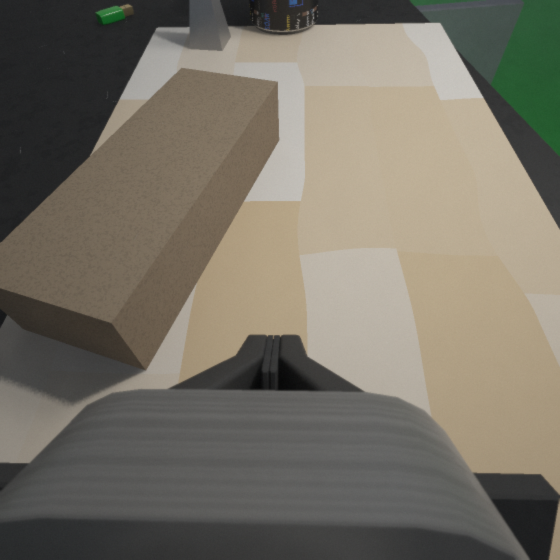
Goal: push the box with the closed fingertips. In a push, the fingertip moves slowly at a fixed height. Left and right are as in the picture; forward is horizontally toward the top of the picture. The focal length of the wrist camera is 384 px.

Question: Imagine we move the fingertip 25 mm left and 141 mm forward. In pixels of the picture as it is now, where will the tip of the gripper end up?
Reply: (231, 130)

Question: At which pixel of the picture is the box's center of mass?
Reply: (167, 189)

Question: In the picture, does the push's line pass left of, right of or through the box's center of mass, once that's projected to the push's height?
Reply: Right of it

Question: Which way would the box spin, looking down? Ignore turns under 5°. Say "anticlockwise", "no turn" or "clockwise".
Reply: anticlockwise

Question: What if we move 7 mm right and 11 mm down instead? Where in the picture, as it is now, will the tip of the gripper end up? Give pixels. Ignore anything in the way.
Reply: (295, 375)

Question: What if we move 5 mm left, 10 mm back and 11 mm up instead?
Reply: (256, 378)
